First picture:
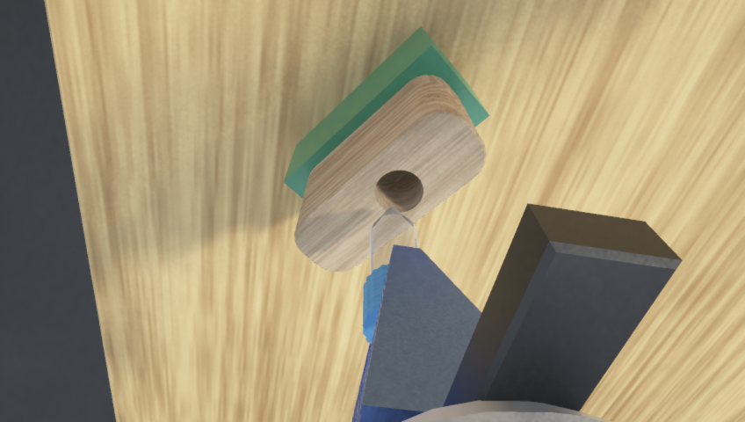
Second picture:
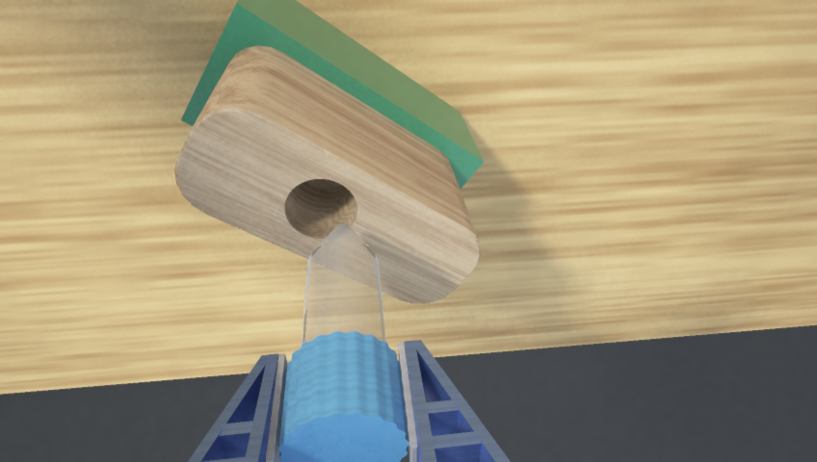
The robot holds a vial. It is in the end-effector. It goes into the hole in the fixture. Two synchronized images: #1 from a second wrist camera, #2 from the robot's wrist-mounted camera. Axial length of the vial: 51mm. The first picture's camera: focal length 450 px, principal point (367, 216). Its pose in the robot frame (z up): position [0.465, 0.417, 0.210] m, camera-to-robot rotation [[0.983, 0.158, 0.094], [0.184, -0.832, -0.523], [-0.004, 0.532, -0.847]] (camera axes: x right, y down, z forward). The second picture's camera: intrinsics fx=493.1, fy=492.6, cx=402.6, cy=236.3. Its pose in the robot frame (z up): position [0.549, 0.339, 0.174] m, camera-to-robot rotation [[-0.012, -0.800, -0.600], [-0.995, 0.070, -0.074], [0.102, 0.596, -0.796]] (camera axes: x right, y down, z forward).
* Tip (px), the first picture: (391, 212)
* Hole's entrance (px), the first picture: (399, 192)
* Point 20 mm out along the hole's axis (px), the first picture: (402, 225)
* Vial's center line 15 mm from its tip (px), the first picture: (393, 238)
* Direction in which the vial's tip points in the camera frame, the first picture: [0.00, -0.53, 0.85]
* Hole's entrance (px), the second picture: (321, 210)
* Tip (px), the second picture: (343, 230)
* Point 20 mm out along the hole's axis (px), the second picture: (318, 268)
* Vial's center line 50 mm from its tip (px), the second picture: (344, 446)
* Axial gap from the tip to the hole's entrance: 5.7 mm
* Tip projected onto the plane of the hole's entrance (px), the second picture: (342, 215)
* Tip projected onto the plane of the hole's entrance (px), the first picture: (390, 203)

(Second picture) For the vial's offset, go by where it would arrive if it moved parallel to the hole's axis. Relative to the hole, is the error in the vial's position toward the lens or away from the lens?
Away from the lens

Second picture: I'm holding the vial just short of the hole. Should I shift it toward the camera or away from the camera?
I should shift it toward the camera.

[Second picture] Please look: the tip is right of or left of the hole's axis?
Right

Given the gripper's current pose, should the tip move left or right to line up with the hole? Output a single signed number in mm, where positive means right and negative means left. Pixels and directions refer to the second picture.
-4.8

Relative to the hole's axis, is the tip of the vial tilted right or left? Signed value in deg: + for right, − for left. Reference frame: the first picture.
0.0
